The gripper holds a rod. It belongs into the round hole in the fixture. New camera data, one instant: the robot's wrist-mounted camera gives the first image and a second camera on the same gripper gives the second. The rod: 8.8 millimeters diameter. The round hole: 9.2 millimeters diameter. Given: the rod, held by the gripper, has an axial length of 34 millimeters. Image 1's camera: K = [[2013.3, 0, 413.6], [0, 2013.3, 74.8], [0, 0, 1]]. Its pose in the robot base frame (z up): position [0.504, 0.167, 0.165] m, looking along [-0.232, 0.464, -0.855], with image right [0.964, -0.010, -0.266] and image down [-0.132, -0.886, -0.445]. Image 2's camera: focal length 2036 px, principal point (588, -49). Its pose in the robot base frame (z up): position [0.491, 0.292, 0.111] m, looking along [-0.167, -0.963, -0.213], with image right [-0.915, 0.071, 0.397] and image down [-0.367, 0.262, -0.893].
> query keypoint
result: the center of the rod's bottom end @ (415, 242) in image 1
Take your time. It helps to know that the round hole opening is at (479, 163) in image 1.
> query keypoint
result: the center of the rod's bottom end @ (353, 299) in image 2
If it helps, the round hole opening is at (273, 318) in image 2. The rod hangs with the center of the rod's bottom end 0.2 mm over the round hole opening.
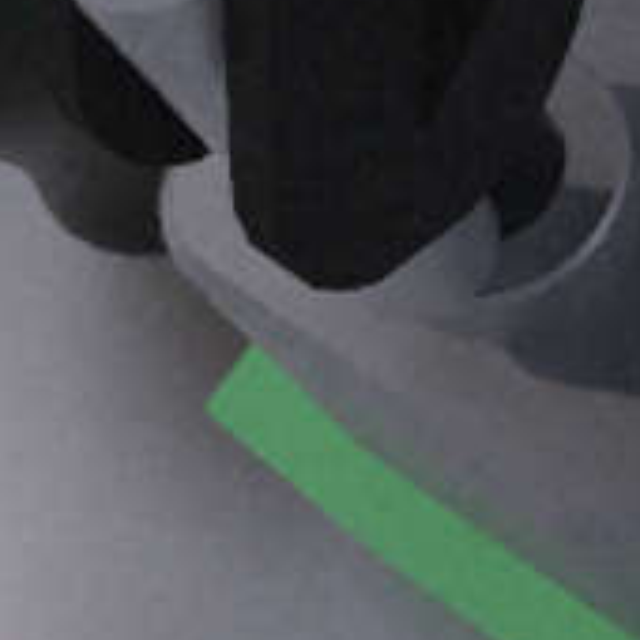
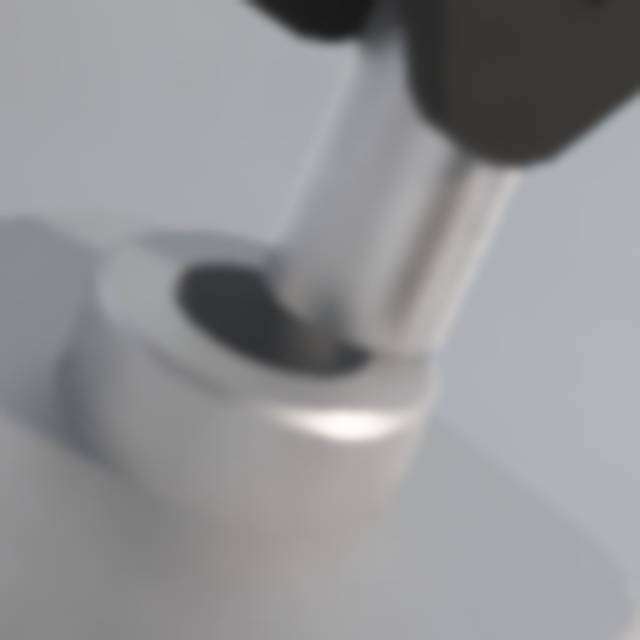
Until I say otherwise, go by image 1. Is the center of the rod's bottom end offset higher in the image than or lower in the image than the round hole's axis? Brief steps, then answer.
Leading end at (415, 242), round hole at (479, 163)
Gap along the axis ≈ 0.2 mm
Pushed straight in, it lands at (416, 244)
Its miss has a component of 74.4 px down in the image
Scale that way ≈ 17.84 px/mm
Offset = 74.4 / 17.84 = 4.2 mm
Answer: lower
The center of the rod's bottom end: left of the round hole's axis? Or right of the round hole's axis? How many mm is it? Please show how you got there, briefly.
Leading end at (415, 242), round hole at (479, 163)
Gap along the axis ≈ 0.2 mm
Pushed straight in, it lands at (416, 244)
Its miss has a component of 64.1 px left
Scale that way ≈ 18.95 px/mm
Offset = 64.1 / 18.95 = 3.4 mm
Answer: left, 3.4 mm
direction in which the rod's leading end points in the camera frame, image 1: [0.28, 0.43, 0.86]
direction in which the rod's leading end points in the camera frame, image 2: [-0.41, 0.89, 0.20]
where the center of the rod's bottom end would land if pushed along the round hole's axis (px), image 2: (351, 304)
